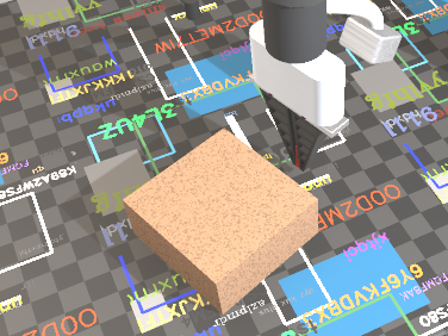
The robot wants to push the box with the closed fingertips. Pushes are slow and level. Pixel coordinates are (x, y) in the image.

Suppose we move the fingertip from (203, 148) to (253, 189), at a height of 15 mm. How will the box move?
It slides, and turns clockwise by about 30° (seen from above).
